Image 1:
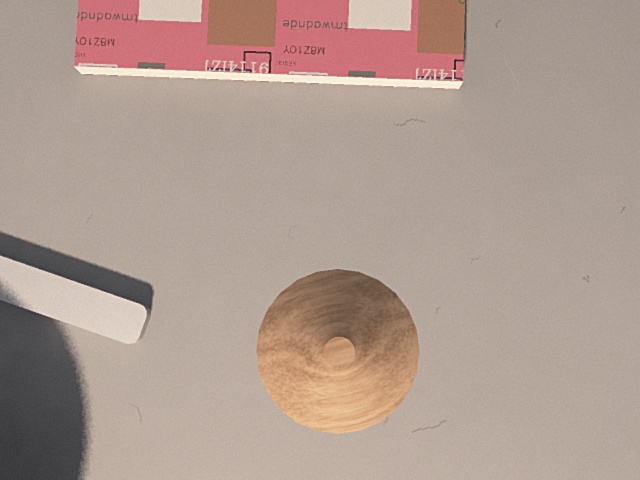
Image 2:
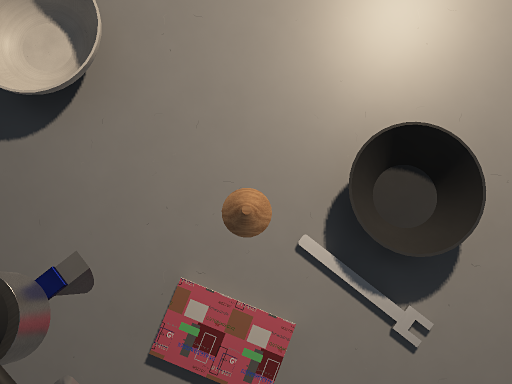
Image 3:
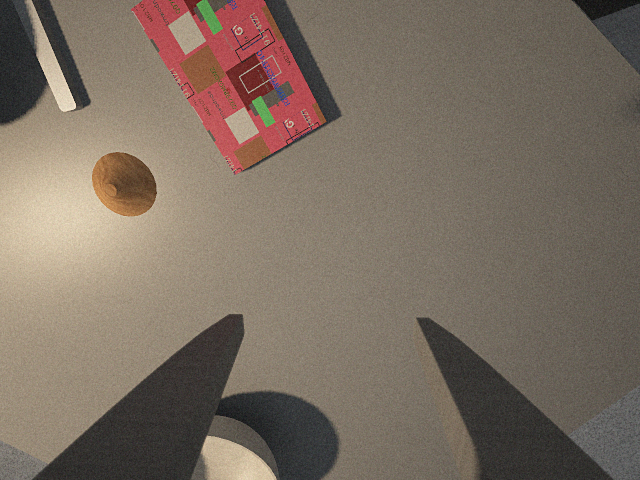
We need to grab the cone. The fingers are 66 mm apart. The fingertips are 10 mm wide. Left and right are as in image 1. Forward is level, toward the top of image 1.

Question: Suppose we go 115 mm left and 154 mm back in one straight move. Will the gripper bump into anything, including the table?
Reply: No
